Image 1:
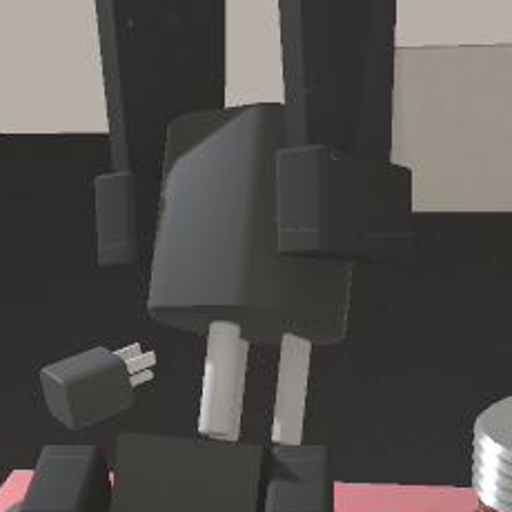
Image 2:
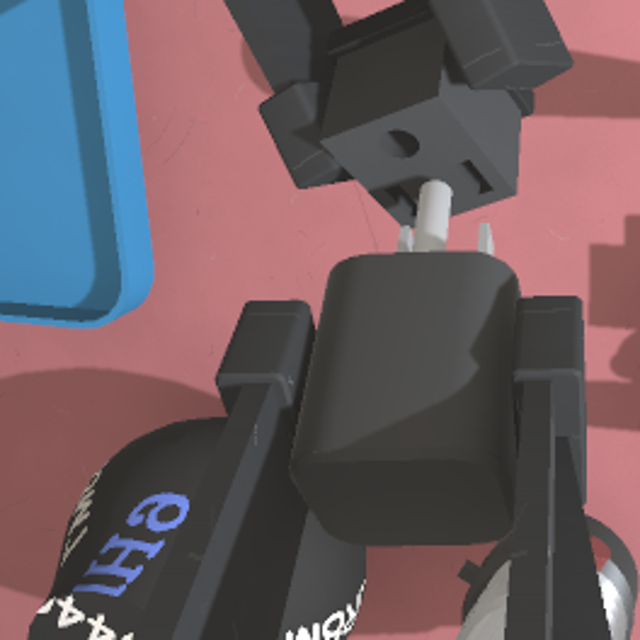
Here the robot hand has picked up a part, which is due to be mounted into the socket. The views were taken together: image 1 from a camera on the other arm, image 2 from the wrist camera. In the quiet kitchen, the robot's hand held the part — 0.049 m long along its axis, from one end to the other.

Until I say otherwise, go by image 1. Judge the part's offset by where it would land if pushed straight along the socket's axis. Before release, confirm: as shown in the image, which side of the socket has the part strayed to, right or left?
Right

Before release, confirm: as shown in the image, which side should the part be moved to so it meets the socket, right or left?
Left

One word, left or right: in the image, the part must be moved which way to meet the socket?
left

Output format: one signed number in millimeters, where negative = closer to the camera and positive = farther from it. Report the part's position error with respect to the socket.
8.1
